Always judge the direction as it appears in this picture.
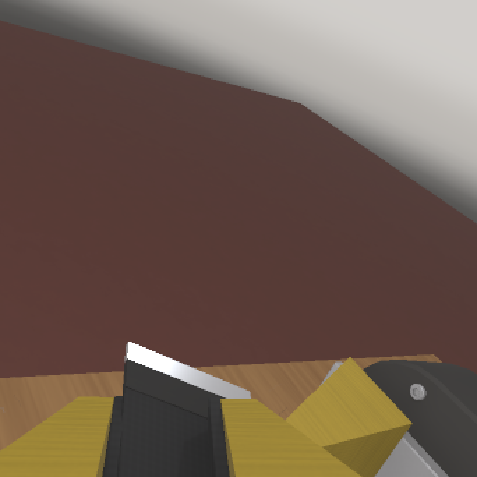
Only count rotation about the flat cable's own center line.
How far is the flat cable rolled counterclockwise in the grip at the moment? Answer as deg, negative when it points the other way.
-29

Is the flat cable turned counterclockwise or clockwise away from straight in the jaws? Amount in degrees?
clockwise, 29°
